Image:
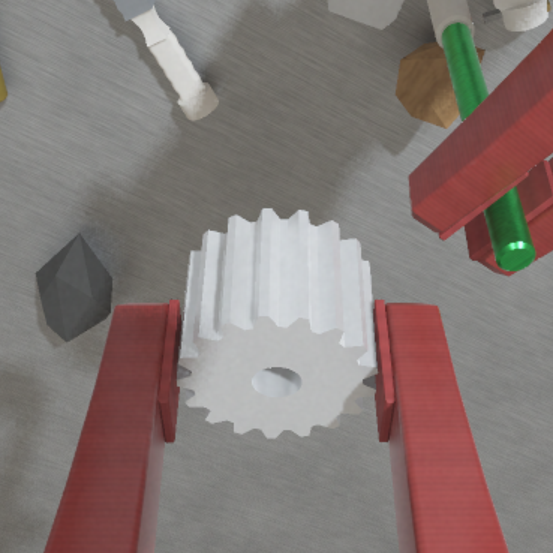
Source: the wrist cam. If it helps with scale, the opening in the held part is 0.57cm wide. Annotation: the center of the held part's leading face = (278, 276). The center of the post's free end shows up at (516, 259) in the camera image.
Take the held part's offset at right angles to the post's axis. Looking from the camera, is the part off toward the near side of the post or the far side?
Near side
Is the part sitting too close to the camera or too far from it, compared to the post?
Too close
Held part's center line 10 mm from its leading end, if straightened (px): (278, 335)
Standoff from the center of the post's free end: 2.9 mm
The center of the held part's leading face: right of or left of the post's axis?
Left
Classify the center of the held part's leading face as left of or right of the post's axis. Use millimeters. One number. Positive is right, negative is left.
-30.0
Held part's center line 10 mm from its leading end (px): (277, 337)
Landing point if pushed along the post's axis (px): (278, 261)
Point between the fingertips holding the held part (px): (277, 320)
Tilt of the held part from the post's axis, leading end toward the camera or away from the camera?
Toward
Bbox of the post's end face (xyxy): [500, 248, 532, 271]
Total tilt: 2°
